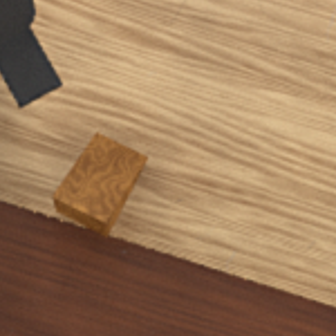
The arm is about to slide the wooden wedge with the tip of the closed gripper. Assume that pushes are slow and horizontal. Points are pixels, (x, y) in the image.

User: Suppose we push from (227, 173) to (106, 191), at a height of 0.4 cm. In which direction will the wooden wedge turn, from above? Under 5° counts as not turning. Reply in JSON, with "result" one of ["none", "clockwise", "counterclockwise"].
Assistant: {"result": "counterclockwise"}
